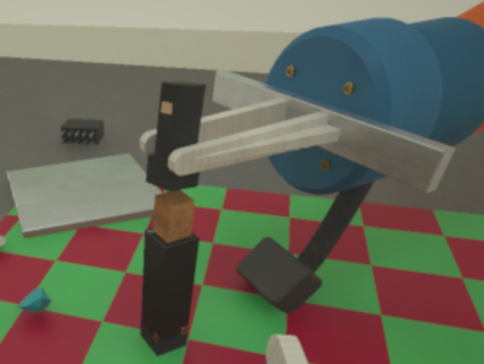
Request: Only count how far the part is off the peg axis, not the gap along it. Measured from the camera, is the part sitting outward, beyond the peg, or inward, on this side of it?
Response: Outward

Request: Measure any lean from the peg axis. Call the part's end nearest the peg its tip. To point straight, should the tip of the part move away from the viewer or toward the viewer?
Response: away

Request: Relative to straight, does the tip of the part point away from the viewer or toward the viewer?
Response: toward

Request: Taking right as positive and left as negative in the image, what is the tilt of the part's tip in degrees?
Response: -3°

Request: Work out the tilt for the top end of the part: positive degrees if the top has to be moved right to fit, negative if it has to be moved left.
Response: -3°

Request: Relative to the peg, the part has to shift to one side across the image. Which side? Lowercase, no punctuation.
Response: right

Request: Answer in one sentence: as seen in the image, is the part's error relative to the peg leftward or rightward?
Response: Its error is leftward.

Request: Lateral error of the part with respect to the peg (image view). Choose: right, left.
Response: Left
